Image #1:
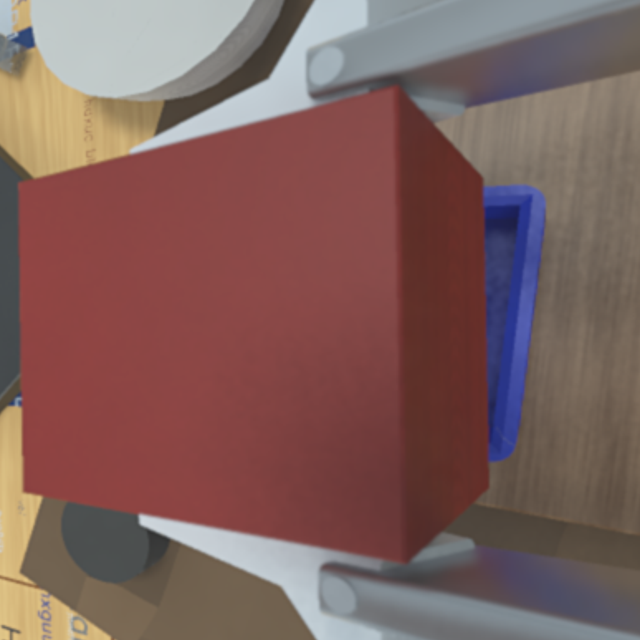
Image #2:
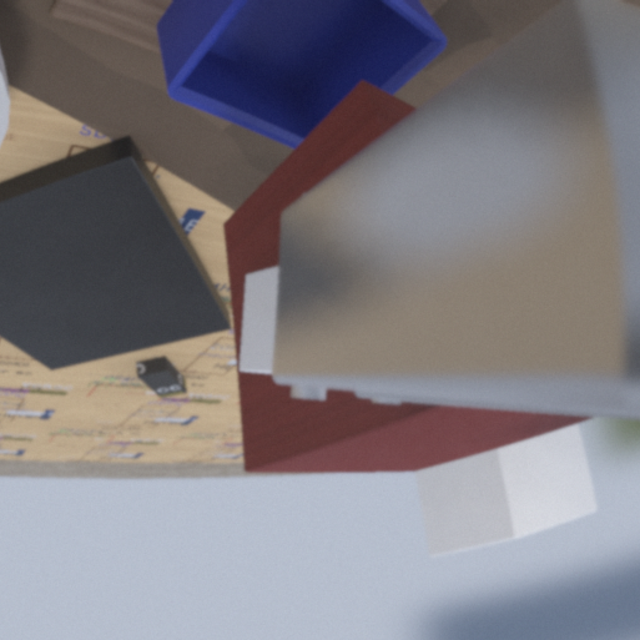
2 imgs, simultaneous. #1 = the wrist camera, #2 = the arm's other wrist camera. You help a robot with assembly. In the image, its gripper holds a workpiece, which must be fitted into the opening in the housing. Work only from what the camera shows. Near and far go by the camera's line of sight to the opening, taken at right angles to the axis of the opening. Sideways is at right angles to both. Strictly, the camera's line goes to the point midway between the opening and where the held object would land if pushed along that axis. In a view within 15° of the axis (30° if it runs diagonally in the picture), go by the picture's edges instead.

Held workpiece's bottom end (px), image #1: [312, 336]
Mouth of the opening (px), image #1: [360, 318]
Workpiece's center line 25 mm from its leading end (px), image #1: [267, 335]
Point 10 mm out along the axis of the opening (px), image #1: [352, 319]
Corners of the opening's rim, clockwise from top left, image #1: [254, 215], [520, 203], [490, 444], [237, 408]
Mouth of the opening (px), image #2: [312, 62]
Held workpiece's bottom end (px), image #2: [373, 192]
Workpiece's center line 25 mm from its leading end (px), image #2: [396, 281]
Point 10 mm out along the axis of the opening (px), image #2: [321, 82]
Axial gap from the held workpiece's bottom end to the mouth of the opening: 50 mm
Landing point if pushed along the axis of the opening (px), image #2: [320, 67]
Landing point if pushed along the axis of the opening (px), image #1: [359, 332]

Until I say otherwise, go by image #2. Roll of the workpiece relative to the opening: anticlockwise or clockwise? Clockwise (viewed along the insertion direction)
Anticlockwise

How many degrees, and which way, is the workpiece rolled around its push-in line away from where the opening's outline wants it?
6.1° counterclockwise.

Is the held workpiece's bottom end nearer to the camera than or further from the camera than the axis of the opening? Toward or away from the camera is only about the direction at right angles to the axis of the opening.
Further

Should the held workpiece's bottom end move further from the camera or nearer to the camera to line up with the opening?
Nearer

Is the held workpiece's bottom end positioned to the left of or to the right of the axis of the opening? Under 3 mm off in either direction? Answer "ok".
ok

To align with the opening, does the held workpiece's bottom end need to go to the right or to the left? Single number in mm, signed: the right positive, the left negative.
-2

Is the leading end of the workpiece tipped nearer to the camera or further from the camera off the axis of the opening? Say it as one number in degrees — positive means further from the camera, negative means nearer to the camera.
-0.7

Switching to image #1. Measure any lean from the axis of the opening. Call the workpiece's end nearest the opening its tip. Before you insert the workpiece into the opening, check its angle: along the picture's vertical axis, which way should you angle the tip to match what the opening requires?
Up
